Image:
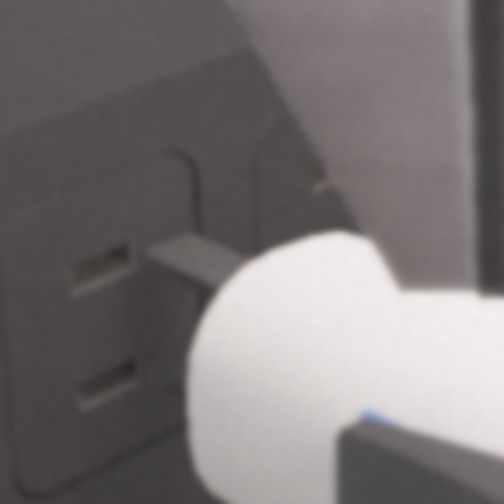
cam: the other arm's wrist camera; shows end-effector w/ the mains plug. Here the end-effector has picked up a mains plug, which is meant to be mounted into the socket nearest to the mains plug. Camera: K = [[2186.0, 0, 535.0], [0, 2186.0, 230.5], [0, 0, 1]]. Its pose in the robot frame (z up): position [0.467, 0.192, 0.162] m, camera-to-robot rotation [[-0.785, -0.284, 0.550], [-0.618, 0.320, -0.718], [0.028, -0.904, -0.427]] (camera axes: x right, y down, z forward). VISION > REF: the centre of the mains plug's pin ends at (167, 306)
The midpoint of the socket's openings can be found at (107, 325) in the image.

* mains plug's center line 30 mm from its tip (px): (370, 407)
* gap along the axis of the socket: 2.4 mm
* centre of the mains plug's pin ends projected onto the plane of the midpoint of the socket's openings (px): (150, 299)

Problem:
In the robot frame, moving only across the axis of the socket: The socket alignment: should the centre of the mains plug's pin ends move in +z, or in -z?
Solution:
-z

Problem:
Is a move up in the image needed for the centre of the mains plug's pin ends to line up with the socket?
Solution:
no

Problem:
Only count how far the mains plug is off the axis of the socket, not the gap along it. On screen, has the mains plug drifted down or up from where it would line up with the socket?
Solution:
Up

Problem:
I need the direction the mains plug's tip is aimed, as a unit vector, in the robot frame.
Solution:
[0.99, -0.10, -0.04]

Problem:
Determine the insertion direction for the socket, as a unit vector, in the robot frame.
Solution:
[1.00, -0.02, 0.00]

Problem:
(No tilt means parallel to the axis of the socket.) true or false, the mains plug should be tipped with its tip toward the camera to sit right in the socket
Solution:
true

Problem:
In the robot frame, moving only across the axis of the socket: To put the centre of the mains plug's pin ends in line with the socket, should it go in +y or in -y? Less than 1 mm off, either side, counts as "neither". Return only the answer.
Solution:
+y

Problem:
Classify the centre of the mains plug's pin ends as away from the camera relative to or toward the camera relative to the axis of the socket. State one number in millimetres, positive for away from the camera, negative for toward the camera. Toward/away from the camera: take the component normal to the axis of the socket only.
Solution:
4.0

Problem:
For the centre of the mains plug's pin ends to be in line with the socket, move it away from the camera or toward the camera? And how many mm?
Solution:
toward, 4.0 mm
